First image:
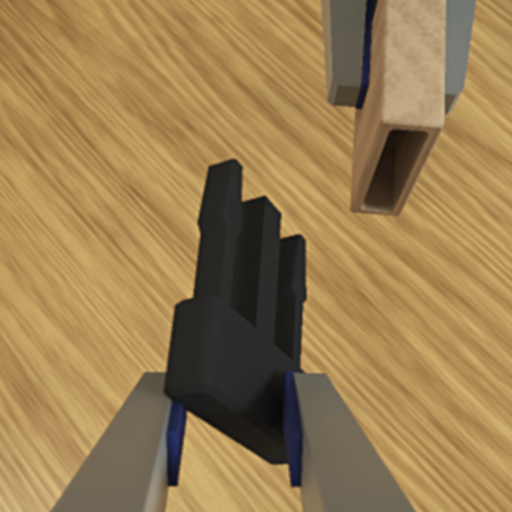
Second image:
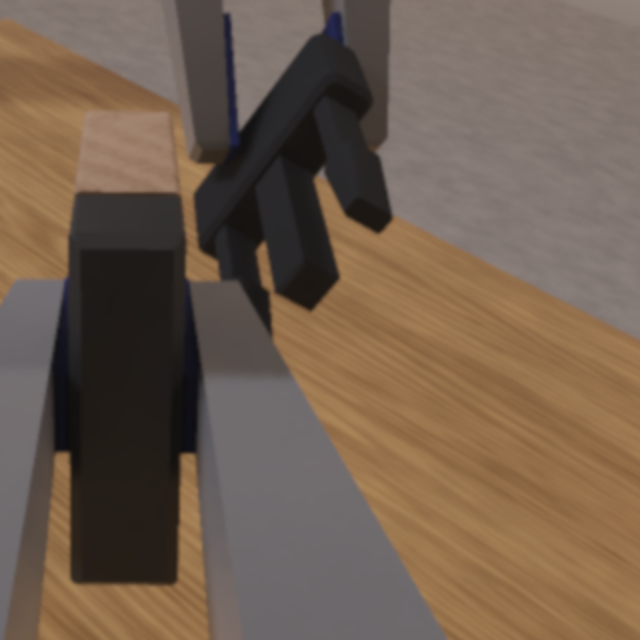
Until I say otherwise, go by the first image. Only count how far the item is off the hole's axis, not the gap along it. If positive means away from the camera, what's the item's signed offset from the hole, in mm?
+4.8 mm

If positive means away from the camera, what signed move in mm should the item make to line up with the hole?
-4.8 mm

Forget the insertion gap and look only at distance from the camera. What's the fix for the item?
Move it toward the camera.

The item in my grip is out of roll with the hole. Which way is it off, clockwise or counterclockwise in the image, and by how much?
Counterclockwise, by 31°.

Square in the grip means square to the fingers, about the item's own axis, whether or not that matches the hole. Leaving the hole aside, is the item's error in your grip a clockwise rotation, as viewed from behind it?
No

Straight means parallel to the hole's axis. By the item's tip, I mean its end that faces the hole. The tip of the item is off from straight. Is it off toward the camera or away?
away

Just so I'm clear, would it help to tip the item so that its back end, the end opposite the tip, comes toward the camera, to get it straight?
No

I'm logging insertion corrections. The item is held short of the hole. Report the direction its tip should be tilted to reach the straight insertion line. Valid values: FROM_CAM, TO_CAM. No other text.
TO_CAM

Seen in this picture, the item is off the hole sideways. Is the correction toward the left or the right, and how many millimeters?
Toward the right, 24.3 mm

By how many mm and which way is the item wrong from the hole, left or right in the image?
24.3 mm left
